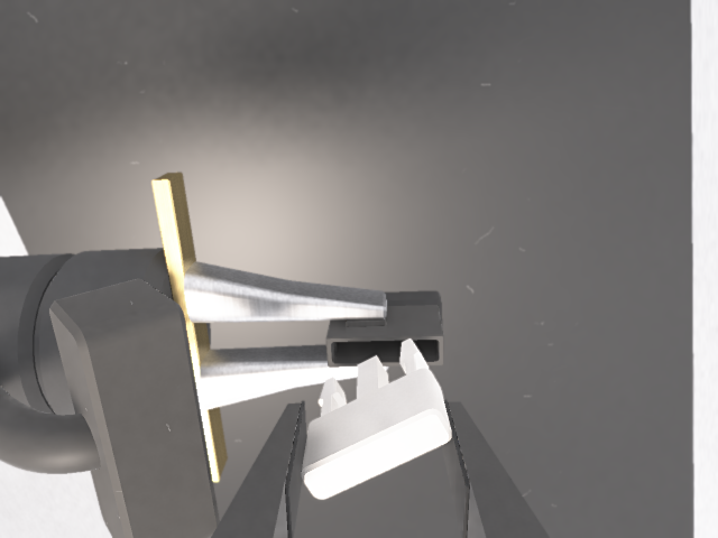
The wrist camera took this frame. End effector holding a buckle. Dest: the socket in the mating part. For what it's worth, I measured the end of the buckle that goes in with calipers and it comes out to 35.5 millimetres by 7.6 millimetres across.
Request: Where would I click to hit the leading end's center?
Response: (372, 368)

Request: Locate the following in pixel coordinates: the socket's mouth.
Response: (385, 351)

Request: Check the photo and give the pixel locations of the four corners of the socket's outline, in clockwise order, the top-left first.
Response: (330, 341), (439, 339), (439, 361), (332, 363)

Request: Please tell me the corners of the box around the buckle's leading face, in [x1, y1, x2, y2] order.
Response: [324, 337, 421, 398]

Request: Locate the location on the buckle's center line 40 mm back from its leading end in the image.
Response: (375, 440)

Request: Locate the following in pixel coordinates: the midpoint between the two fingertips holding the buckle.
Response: (374, 424)

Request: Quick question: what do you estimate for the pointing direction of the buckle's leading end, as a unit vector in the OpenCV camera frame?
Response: [0.01, -0.30, 0.95]

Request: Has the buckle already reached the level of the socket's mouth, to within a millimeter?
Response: no

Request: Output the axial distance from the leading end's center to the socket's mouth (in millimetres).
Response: 6.4 mm

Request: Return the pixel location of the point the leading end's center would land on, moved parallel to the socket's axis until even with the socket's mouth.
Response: (373, 359)

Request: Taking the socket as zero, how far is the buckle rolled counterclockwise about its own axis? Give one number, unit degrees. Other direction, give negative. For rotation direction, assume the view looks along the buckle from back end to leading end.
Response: 26

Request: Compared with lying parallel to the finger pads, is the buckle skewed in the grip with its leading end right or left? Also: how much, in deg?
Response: 0 degrees

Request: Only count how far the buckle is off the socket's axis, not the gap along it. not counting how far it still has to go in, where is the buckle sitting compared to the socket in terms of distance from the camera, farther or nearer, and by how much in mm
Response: farther, 3.0 mm

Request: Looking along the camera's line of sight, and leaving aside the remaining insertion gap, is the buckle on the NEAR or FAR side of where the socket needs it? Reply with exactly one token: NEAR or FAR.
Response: FAR

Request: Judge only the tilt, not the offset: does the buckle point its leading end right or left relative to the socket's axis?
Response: left

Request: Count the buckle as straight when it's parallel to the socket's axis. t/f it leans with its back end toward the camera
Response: true

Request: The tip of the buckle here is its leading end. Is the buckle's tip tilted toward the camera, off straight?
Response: No.

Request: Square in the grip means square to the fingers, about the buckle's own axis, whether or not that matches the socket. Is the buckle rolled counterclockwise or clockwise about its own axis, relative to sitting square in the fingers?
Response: counterclockwise

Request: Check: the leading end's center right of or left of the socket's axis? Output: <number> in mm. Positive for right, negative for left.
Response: -3.9

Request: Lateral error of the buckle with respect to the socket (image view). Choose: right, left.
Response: Left
